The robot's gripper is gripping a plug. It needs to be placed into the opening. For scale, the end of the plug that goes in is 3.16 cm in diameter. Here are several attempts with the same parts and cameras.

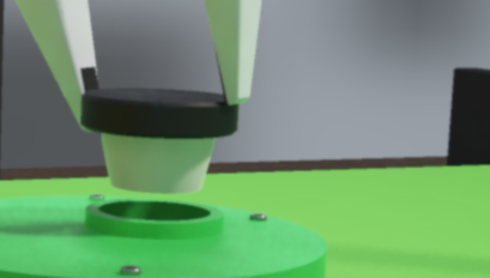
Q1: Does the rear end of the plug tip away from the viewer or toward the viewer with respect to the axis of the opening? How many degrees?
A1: 0°
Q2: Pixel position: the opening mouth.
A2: (154, 210)
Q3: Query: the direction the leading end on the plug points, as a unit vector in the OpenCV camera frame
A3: [-0.03, 0.99, 0.15]

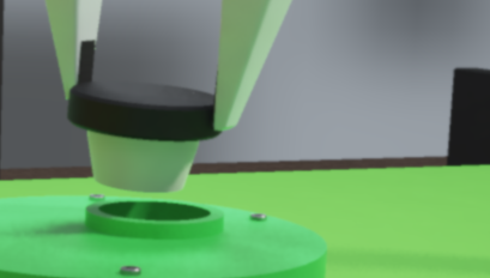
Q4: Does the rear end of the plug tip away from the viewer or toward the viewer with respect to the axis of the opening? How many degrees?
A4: toward, 3°
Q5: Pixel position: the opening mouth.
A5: (154, 210)
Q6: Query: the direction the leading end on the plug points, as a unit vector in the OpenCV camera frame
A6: [-0.08, 0.97, 0.21]

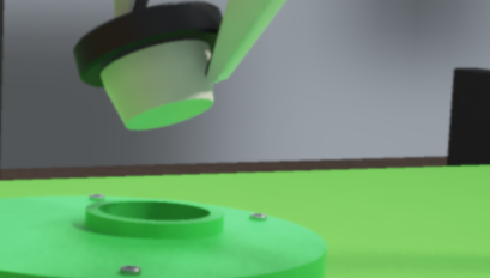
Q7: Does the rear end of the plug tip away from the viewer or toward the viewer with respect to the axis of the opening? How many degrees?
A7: away, 20°
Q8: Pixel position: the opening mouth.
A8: (154, 210)
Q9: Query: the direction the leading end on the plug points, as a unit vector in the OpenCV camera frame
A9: [0.24, 0.95, -0.21]

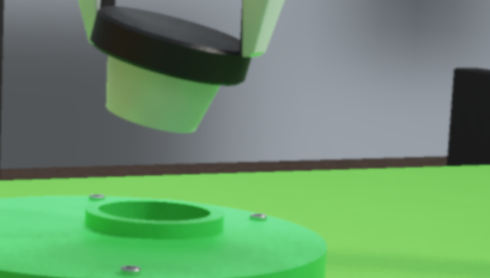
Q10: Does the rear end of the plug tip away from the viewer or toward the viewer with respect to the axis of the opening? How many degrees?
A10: toward, 6°
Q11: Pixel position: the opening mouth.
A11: (154, 210)
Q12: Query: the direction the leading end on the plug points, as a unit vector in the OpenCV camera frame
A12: [-0.24, 0.93, 0.27]
